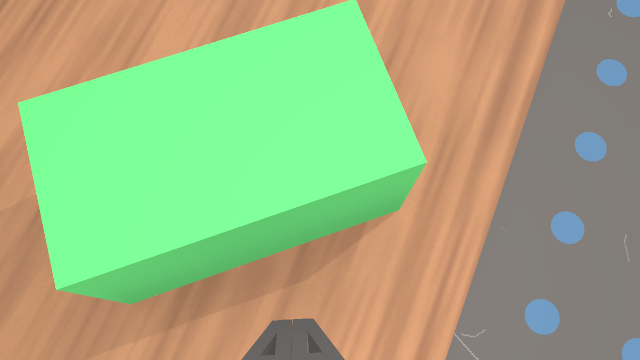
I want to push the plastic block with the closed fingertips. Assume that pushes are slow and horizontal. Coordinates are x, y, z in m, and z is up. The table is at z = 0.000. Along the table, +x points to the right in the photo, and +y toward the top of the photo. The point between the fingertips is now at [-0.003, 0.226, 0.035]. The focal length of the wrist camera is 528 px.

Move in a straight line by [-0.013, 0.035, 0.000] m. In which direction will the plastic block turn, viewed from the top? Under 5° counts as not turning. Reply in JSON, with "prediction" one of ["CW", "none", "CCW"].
{"prediction": "none"}

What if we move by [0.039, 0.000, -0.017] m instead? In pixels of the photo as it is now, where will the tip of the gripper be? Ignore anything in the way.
[447, 333]
